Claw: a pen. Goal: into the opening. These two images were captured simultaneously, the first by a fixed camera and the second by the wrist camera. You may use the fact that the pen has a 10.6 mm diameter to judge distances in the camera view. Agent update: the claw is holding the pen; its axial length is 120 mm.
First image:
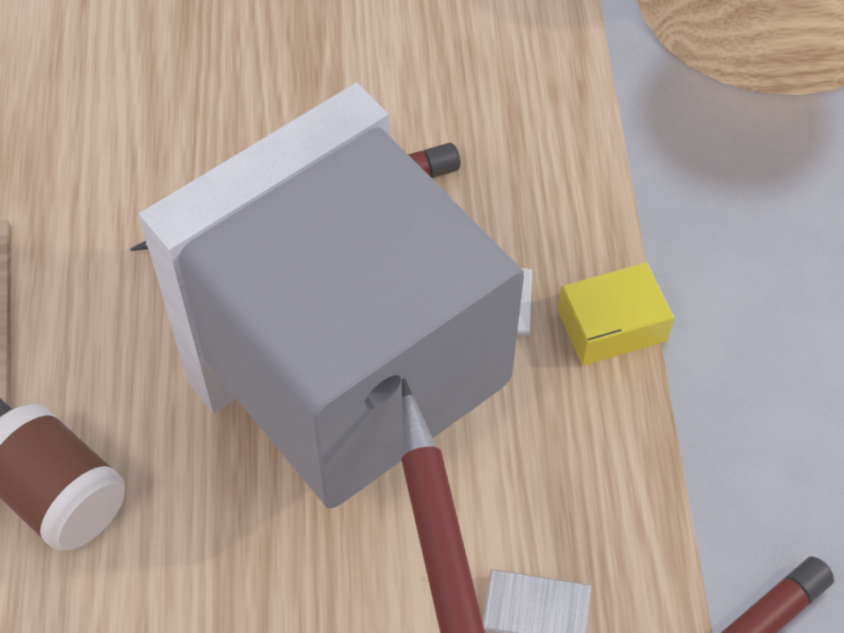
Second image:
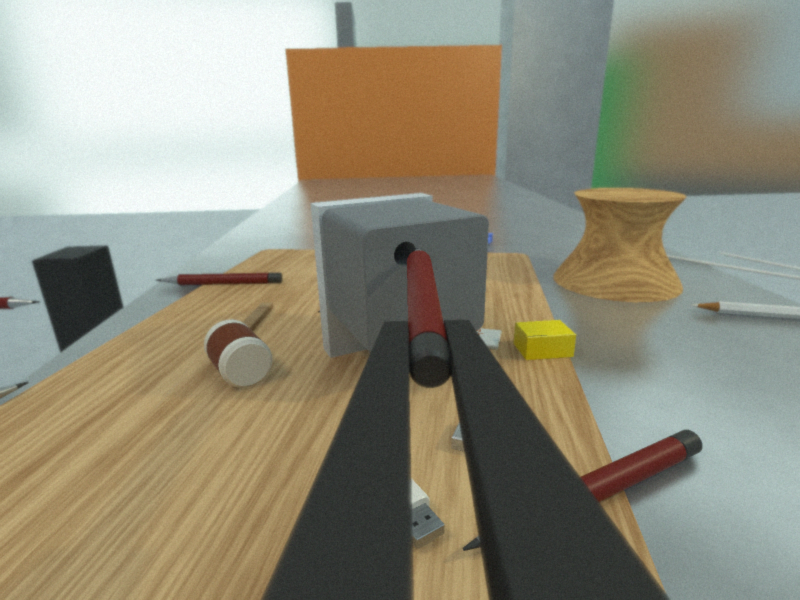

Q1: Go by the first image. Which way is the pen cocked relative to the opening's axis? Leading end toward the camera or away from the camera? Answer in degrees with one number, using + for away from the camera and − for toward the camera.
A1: 9
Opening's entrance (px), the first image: (382, 392)
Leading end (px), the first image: (403, 379)
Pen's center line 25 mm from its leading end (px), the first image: (423, 463)
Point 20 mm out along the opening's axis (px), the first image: (430, 445)
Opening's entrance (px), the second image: (405, 254)
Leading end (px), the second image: (417, 249)
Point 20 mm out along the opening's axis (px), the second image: (425, 264)
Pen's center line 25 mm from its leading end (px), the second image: (419, 263)
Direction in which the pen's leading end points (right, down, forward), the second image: [0.01, -0.35, 0.94]
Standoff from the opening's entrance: 1.3 mm
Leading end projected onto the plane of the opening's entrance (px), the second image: (416, 248)
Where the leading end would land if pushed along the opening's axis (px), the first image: (400, 376)

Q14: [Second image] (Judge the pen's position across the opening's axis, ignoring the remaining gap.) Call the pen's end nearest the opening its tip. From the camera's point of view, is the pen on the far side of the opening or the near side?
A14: The far side

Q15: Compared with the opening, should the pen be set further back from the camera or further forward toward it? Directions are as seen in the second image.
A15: Further forward
